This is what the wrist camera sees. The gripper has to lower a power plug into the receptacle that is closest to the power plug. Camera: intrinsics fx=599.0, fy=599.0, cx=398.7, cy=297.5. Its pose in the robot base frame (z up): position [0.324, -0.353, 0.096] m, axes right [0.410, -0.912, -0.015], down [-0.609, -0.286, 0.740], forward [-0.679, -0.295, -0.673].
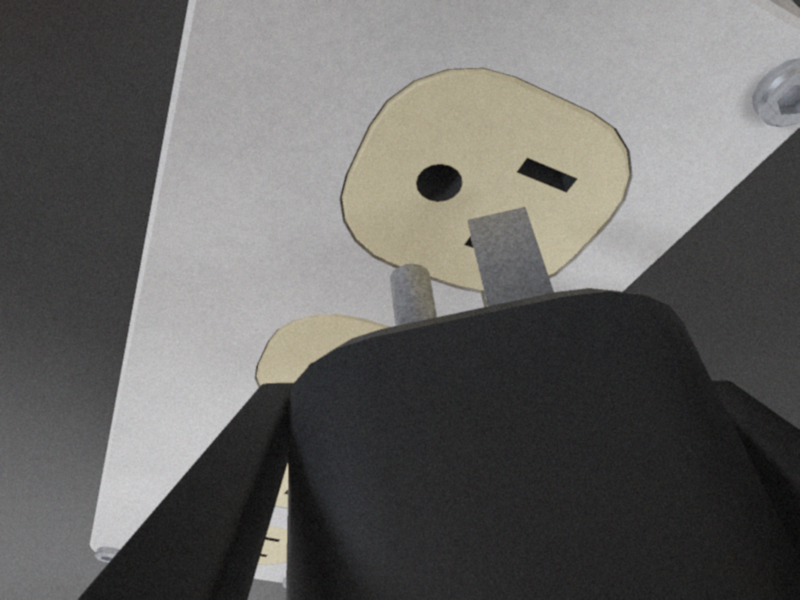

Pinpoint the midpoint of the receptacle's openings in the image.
(482,199)

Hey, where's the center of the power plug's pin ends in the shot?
(457,263)

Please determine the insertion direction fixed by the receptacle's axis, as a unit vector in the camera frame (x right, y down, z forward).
[0.02, -0.74, 0.67]

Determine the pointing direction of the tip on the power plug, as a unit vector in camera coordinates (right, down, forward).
[-0.10, -0.78, 0.62]

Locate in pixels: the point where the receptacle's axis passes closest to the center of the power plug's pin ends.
(487,243)

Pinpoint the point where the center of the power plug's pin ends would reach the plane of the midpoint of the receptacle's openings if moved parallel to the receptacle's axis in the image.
(454,219)

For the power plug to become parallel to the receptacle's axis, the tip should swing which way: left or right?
right

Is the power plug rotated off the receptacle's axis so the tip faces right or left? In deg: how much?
left, 6 degrees

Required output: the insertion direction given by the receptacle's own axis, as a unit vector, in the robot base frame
[0.00, 0.00, -1.00]

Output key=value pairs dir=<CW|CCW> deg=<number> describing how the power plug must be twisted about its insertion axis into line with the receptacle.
dir=CW deg=37

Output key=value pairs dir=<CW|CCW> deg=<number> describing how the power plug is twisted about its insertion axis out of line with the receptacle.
dir=CCW deg=37

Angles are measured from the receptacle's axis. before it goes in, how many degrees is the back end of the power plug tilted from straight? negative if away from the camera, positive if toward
-5°

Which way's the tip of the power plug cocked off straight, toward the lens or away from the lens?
Toward

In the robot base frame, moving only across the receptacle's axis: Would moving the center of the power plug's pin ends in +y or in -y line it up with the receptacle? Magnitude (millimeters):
-y, 1.5 mm

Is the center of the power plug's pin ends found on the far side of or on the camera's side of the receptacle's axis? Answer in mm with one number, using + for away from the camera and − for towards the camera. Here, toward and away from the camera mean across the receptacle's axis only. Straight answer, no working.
2.7

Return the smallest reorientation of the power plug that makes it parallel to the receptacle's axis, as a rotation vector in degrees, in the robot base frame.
[-7, 1, 0]
